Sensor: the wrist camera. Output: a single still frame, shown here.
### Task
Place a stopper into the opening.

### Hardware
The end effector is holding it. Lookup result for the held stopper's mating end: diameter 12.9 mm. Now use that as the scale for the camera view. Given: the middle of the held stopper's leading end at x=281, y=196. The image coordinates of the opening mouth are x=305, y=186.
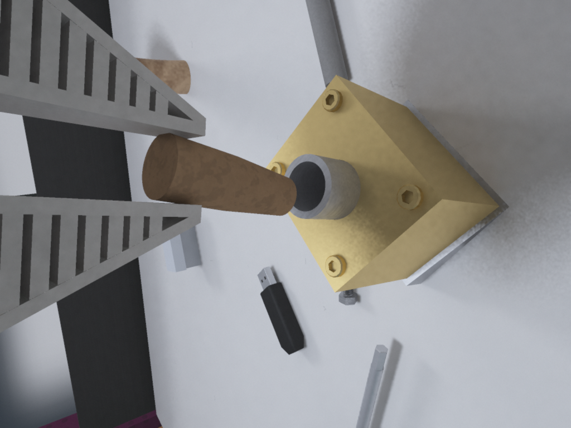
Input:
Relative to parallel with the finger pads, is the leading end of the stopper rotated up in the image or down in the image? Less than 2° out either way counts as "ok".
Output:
Down
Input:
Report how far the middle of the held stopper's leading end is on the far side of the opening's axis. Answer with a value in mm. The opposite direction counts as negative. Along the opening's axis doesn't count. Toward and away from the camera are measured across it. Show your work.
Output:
Leading end at x=281, y=196, opening at x=305, y=186
Gap along the axis ≈ 6.7 mm
Pushed straight in, it lands at x=299, y=197
Its miss has a component of 5.2 px away from the camera
Scale that way ≈ 2.76 px/mm
Offset = 5.2 / 2.76 = 1.9 mm
So: 1.9
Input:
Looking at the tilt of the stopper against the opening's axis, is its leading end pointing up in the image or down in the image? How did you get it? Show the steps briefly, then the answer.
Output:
Leading end at x=281, y=196
30 mm back along its center line: x=181, y=171
If it were straight, that would be at x=179, y=188
The difference has a component of 16.9 px up in the image
At about 4.87 px/mm, that's 16.9 / 4.87 = 3.5 mm
Its tail end leans asin(3.5 / 30) = 7° that way, so its leading end points down in the image
So: Down
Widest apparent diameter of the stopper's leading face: 39 px
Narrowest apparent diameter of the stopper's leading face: 28 px
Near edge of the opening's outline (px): x=325, y=188
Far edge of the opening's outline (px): x=287, y=185
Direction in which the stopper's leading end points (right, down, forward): [0.69, 0.14, 0.71]
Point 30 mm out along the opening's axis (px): x=213, y=176
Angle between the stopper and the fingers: 7°
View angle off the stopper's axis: 45°
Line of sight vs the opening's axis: 42°
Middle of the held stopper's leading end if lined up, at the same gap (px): x=288, y=184
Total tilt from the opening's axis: 7°
